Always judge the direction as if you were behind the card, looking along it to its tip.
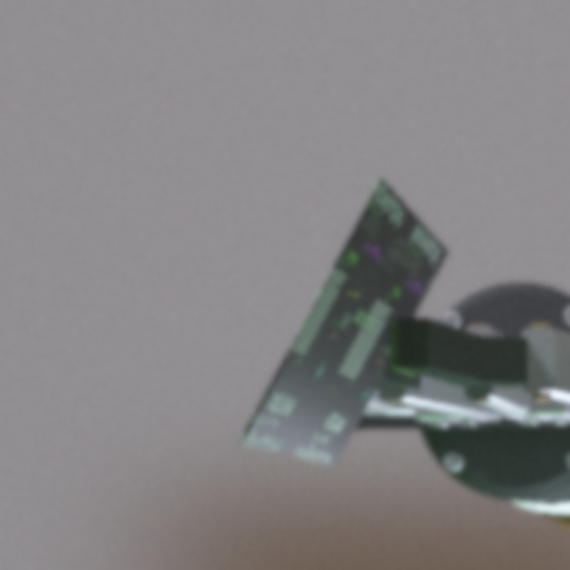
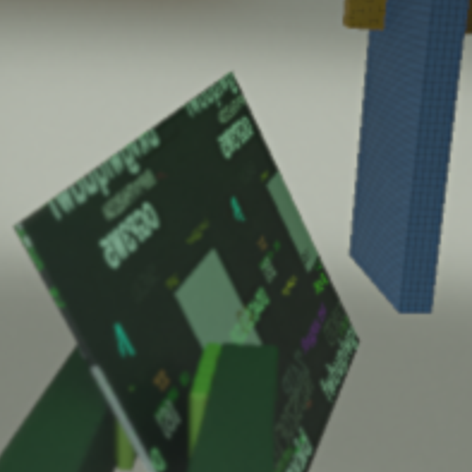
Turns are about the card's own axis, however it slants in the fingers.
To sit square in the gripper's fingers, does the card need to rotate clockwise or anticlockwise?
clockwise
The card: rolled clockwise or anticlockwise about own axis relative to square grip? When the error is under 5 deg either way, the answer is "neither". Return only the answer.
anticlockwise
